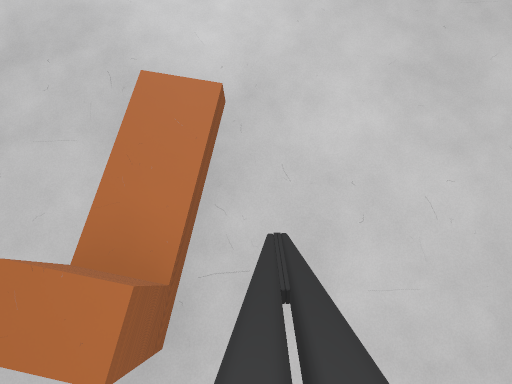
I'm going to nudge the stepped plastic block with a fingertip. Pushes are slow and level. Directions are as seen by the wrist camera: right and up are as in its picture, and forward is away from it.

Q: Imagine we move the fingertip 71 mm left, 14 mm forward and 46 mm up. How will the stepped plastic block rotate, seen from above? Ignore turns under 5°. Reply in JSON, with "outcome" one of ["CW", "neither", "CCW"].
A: {"outcome": "CCW"}

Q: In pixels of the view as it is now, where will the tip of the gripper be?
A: (142, 148)

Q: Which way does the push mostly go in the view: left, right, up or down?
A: left
